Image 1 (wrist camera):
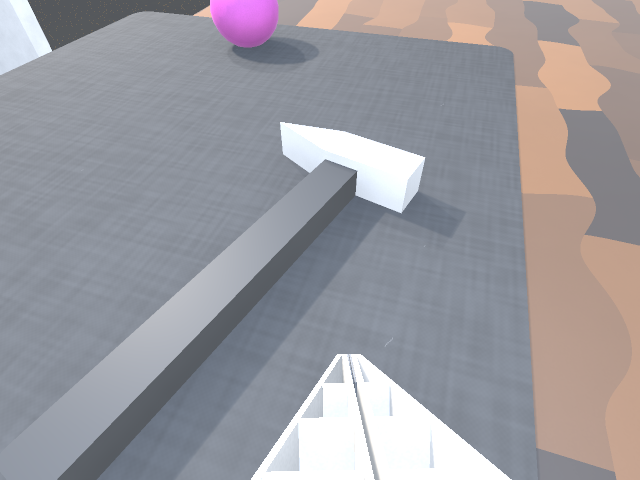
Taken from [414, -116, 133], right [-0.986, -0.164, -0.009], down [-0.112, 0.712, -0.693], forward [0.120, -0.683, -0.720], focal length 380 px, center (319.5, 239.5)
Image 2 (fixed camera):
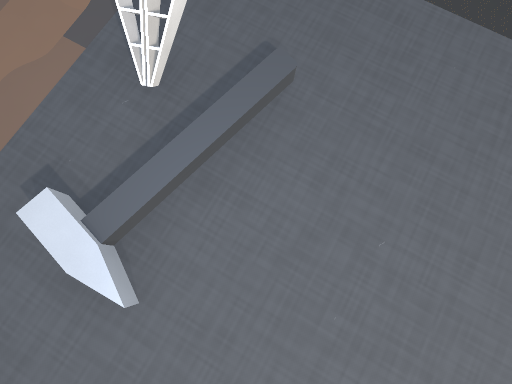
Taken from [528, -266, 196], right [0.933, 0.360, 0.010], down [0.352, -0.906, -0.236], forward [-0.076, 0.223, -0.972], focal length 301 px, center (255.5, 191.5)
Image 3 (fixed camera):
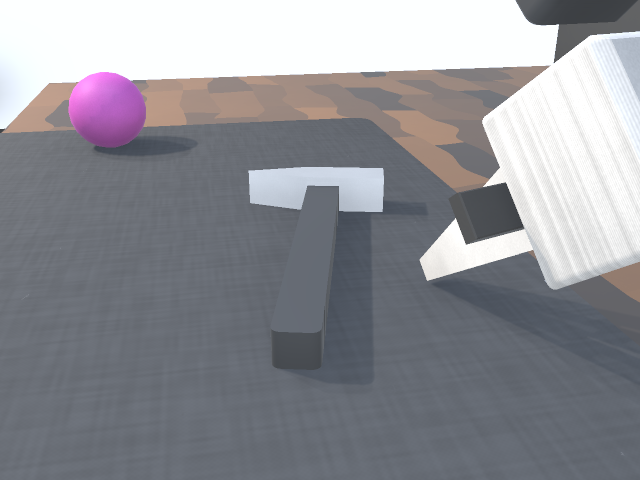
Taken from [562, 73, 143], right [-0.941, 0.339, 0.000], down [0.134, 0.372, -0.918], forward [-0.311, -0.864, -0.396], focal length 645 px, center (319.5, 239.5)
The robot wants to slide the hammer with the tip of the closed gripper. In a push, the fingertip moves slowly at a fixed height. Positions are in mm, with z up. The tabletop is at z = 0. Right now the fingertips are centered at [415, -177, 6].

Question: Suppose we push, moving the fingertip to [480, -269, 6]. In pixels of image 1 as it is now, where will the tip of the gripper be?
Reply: [248, 188]

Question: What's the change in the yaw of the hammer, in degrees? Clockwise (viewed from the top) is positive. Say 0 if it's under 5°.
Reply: 48
